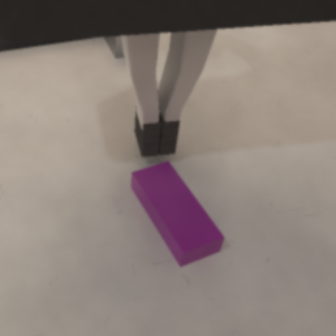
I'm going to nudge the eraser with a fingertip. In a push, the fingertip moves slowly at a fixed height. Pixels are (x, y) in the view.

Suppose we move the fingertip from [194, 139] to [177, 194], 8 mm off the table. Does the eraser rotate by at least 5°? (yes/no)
yes
